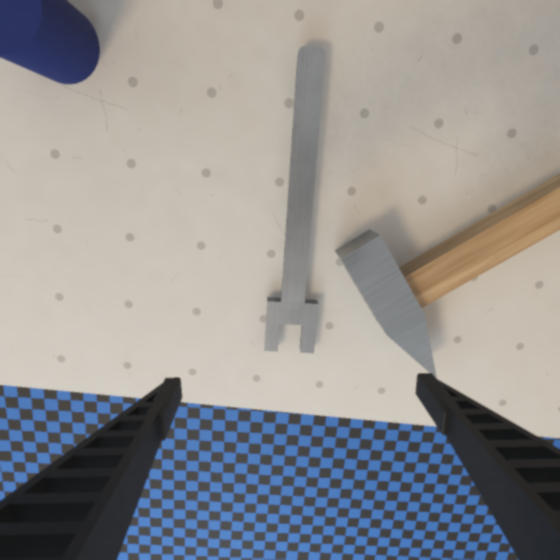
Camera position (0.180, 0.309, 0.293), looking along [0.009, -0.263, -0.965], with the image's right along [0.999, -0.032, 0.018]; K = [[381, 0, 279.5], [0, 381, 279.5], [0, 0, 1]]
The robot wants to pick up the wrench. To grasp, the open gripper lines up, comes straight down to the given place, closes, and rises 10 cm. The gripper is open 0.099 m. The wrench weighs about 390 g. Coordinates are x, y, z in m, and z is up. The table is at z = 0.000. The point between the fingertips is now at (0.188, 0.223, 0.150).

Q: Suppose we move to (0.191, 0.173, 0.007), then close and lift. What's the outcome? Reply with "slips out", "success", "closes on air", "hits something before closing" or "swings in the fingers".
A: swings in the fingers

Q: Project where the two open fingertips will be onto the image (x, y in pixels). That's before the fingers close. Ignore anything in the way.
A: (231, 348) and (352, 346)

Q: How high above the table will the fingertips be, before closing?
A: 0.007 m

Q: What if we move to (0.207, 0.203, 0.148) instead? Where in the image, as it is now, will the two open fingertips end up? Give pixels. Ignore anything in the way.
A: (229, 425) and (453, 421)

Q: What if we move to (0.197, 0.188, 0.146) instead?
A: (209, 450) and (425, 446)

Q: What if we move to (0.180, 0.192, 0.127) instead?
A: (180, 420) and (378, 416)

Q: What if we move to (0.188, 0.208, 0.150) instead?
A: (185, 419) and (413, 414)
